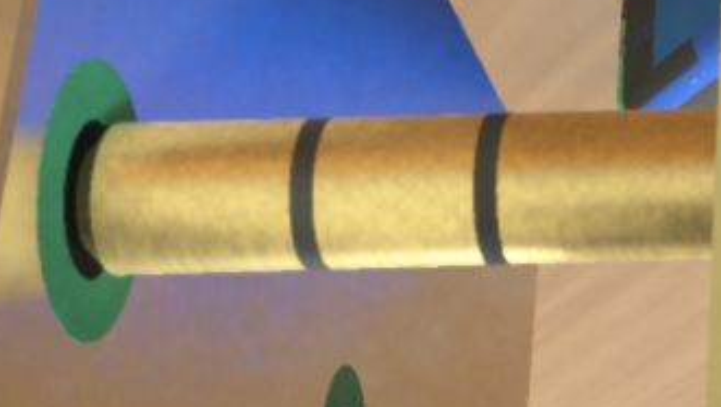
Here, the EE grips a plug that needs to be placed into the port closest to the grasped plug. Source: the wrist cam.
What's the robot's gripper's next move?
It's lined up and straight, so guide it straight in.
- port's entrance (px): (93, 199)
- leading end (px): (96, 199)
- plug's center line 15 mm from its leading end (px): (453, 189)
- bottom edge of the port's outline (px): (91, 280)
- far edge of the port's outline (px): (122, 198)
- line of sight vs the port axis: 69°
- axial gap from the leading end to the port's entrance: 0.2 mm
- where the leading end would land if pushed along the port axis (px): (92, 199)
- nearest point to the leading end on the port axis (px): (96, 199)
